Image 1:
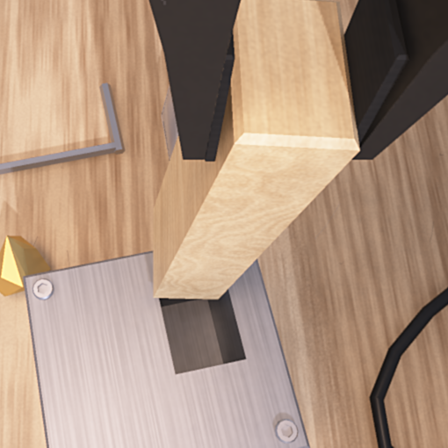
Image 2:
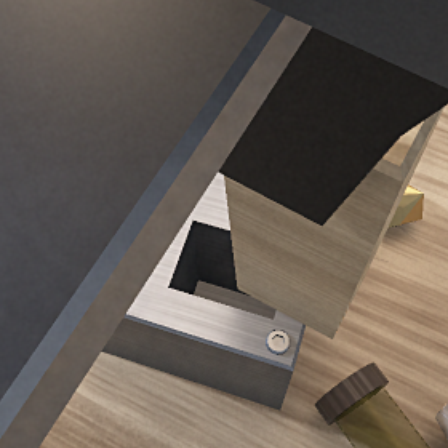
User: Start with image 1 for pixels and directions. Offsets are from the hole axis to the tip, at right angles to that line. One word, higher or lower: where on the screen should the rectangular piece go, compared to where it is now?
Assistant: lower

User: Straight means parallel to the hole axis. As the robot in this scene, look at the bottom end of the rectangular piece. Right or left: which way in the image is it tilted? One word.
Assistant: left

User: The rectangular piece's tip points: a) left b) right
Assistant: a

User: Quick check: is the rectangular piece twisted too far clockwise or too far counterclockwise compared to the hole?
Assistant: clockwise

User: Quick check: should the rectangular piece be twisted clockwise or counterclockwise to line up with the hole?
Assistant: counterclockwise

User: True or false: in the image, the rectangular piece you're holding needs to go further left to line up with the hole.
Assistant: False

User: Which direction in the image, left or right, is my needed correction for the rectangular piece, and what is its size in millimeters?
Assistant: Right, 4 mm
